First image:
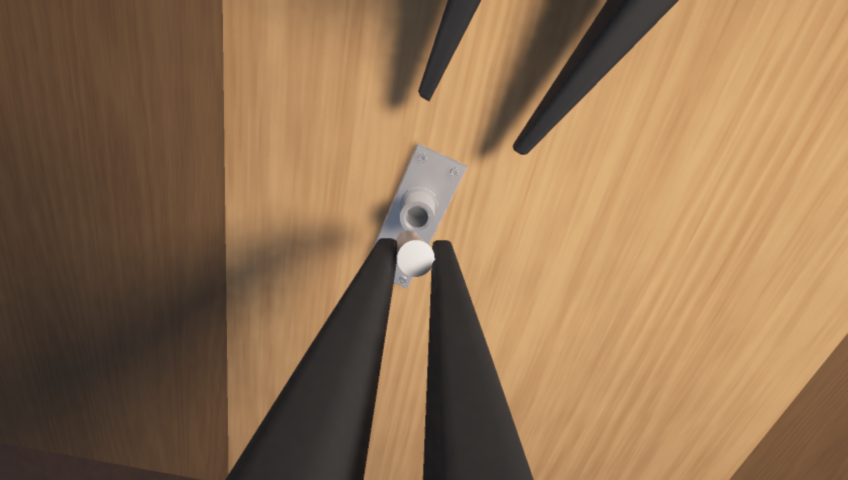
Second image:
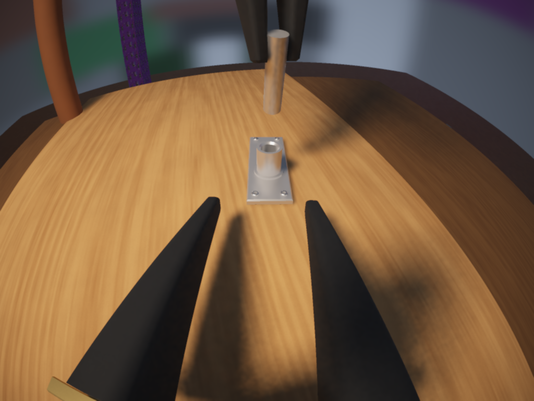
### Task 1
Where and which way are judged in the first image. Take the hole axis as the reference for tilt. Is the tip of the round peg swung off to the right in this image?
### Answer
No.
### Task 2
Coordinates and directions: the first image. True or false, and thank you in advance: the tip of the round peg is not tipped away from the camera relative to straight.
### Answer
False
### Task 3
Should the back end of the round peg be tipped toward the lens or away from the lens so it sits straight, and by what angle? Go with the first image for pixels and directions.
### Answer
Away from the lens, 19°
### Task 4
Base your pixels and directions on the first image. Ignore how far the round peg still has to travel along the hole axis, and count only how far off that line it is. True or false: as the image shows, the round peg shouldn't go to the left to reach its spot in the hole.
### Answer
True
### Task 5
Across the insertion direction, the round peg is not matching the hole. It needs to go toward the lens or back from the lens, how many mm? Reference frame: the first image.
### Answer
Toward the lens, 3 mm.
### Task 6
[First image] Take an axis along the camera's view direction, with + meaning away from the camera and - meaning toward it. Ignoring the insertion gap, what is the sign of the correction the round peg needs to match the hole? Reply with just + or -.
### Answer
-
